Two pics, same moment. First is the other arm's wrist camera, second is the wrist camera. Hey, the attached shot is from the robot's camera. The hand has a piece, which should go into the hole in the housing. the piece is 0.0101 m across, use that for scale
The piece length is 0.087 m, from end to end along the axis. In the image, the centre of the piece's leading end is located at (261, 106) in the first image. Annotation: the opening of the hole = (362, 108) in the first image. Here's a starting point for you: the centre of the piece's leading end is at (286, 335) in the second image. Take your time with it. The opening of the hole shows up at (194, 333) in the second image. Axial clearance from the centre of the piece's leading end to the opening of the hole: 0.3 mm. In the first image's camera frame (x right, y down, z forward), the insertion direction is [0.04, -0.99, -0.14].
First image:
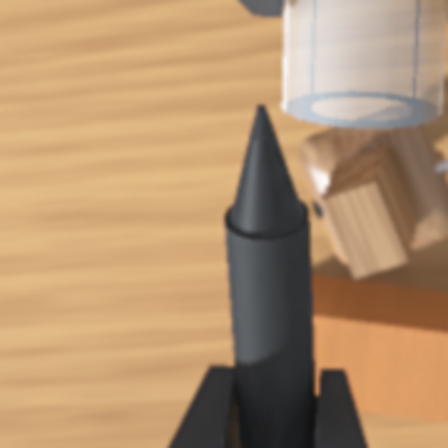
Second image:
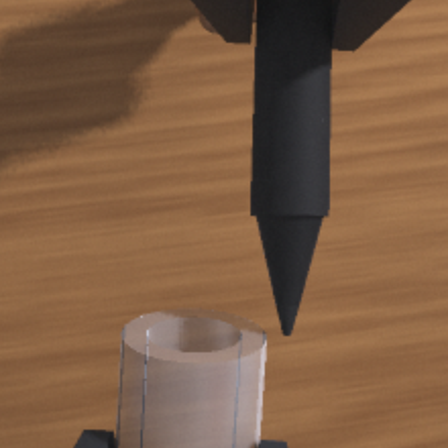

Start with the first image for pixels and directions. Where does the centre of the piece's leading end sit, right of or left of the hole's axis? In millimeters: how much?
left, 11.3 mm
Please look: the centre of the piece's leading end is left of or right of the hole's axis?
left
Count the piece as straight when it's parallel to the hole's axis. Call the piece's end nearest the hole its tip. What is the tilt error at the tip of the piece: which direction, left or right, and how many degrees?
Left, 3°
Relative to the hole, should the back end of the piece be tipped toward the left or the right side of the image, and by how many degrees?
Toward the left side, 3 degrees
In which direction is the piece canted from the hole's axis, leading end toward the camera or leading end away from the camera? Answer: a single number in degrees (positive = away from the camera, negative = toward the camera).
-16
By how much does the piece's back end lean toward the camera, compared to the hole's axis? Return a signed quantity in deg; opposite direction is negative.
-16
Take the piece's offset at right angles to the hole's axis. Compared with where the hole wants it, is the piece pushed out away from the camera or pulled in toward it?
Pushed out
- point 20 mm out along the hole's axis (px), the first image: (356, 280)
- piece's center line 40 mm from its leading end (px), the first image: (276, 385)
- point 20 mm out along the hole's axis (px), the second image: (204, 173)
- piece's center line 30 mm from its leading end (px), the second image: (292, 95)
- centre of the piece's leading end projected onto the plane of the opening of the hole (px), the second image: (286, 337)
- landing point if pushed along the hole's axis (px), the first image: (261, 103)
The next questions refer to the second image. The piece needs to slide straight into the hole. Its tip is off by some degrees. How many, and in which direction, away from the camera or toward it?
16 degrees, toward the camera.
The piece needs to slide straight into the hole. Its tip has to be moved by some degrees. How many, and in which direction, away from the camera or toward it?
16 degrees, away from the camera.
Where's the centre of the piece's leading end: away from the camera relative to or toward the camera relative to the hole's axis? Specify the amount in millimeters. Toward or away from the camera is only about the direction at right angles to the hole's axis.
away, 0.4 mm
